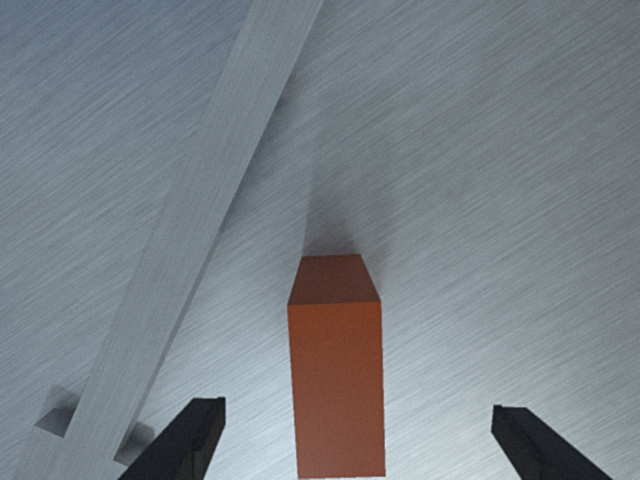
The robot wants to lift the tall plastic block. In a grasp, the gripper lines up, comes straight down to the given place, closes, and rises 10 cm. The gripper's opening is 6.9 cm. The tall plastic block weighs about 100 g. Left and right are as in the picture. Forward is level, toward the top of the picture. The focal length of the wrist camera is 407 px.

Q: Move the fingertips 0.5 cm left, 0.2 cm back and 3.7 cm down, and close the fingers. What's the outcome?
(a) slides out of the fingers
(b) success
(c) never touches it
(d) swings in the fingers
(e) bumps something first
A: b

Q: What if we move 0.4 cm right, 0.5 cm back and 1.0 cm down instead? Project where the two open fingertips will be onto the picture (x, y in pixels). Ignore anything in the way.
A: (248, 407) and (490, 414)
